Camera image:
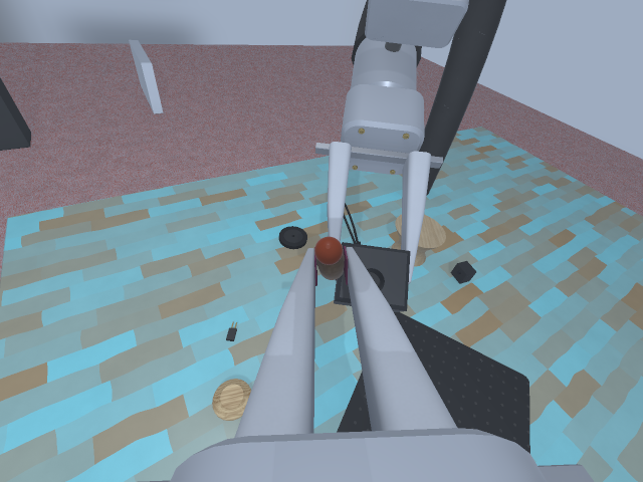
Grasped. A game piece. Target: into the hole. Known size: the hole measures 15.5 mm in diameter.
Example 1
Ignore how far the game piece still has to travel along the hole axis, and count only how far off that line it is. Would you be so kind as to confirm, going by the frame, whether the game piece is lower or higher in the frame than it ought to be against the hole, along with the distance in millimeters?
Higher, 6.9 mm

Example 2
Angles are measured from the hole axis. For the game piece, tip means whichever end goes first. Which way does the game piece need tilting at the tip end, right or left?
Left

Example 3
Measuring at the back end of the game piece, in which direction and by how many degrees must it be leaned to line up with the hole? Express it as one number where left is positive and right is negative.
-3°

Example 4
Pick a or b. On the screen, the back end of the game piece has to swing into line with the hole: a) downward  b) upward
a

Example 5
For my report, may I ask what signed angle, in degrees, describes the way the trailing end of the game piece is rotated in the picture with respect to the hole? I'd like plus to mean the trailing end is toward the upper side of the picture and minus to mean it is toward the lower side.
+2°

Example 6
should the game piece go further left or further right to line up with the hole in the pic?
further right
